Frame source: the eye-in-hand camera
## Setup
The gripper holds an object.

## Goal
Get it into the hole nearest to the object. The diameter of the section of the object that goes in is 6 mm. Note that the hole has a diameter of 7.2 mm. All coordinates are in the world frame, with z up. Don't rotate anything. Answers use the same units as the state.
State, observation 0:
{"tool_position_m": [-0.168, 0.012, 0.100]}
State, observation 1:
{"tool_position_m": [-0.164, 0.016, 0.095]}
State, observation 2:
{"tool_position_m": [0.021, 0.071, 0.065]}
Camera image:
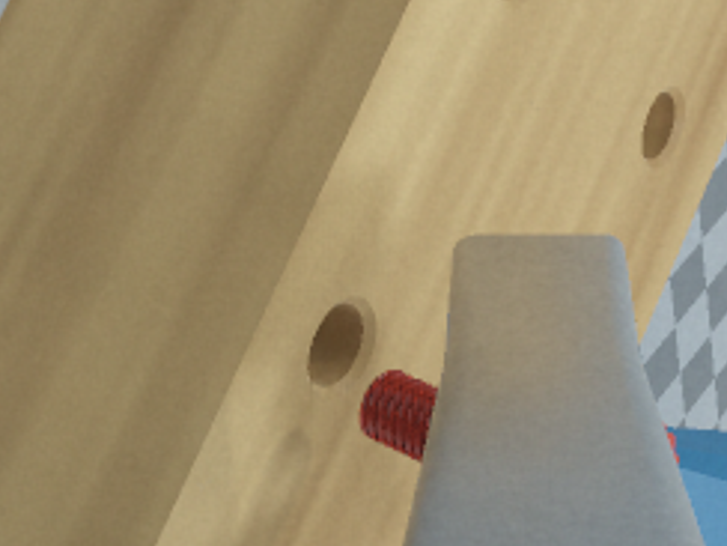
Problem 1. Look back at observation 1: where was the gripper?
[-0.164, 0.016, 0.095]
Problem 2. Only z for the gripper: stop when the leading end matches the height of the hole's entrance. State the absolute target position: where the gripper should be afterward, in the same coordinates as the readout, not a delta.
[0.021, 0.071, 0.059]
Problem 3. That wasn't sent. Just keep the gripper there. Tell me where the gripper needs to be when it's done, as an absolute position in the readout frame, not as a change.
[0.021, 0.071, 0.065]
